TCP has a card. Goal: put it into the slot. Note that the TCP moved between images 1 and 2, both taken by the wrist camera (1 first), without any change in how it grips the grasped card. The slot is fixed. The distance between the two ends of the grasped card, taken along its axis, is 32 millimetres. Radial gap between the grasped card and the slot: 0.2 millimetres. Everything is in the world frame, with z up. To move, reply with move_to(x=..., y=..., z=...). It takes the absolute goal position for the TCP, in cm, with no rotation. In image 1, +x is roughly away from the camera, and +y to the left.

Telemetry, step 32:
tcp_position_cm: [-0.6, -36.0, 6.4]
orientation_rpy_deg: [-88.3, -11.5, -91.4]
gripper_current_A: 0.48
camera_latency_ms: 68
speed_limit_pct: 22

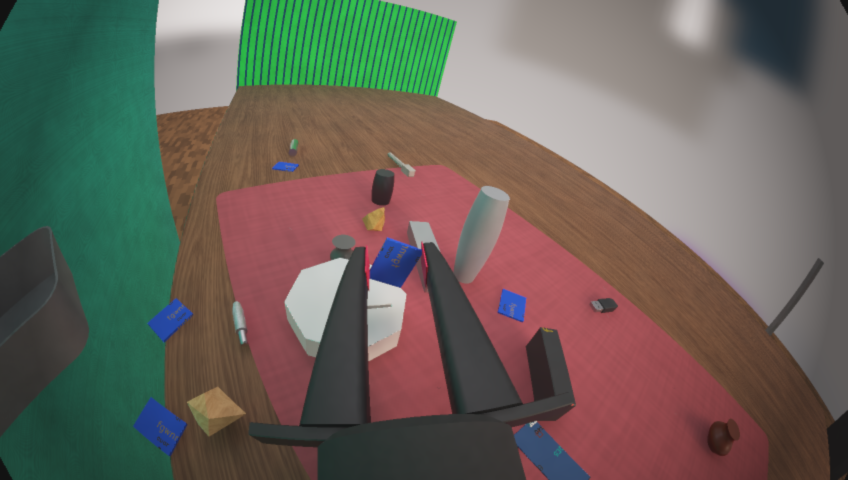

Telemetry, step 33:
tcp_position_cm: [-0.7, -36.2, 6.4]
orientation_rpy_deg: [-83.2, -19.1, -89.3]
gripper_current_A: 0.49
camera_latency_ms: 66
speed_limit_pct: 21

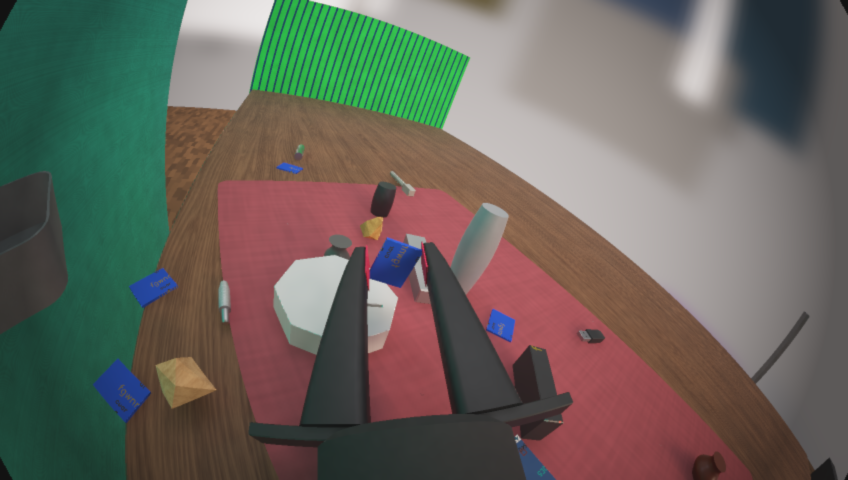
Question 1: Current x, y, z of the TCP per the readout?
[-0.7, -36.2, 6.4]
